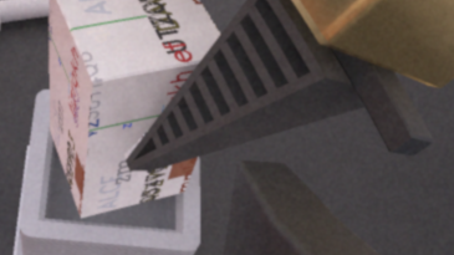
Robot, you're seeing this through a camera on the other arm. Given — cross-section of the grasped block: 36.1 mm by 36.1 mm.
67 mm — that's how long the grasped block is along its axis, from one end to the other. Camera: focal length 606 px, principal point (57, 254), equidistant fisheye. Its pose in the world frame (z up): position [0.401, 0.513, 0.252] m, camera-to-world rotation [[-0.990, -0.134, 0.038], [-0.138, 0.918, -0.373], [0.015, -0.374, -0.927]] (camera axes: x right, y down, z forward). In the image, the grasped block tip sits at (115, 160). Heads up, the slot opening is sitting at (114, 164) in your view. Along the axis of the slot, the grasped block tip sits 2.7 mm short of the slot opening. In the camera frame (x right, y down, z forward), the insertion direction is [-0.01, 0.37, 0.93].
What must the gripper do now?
Roll the grasped block 21° clockwise, as seen from its tail end. Then guide it straight in.
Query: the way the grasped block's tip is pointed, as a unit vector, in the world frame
[-0.01, 0.03, -1.00]
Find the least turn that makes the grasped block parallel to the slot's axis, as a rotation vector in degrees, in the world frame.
[-2, -1, 0]
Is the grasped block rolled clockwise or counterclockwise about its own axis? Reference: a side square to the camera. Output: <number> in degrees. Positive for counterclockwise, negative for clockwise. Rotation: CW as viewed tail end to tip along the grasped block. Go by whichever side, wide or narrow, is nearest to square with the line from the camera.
+27
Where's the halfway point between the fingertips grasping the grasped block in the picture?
(113, 102)
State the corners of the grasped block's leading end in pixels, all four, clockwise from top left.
(51, 130), (145, 110), (182, 191), (81, 217)
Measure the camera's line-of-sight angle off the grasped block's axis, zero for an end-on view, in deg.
33°
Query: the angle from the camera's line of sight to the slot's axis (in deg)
31°
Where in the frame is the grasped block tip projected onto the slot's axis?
(115, 160)
